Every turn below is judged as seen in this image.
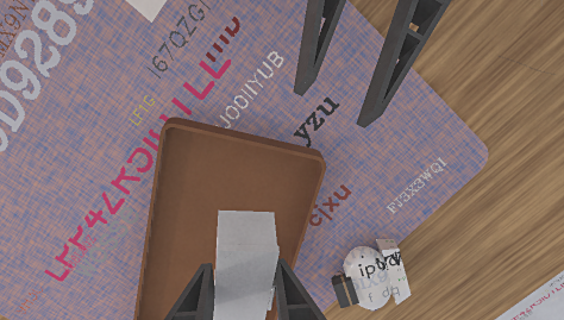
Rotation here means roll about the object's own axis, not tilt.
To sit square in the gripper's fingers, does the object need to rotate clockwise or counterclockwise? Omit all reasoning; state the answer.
counterclockwise
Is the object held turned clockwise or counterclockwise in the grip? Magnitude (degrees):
8° clockwise
